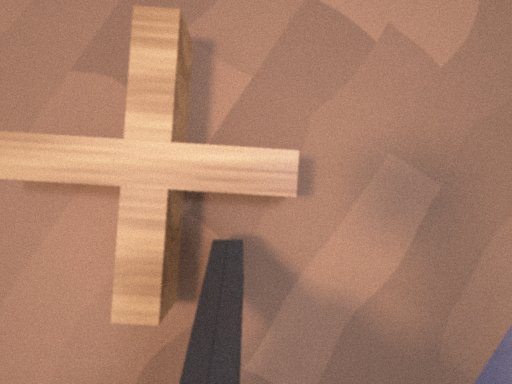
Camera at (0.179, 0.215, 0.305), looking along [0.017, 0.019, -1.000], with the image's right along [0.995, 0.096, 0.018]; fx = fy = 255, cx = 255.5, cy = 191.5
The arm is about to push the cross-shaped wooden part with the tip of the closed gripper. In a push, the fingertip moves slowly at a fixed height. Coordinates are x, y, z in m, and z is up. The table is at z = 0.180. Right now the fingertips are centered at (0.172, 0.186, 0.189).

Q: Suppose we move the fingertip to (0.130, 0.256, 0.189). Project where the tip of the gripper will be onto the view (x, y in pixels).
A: (152, 97)

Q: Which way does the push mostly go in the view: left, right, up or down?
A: up

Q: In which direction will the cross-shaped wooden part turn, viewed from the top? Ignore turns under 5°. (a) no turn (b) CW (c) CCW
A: c

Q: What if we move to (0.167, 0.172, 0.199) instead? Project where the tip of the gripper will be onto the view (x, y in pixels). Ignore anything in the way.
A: (211, 298)
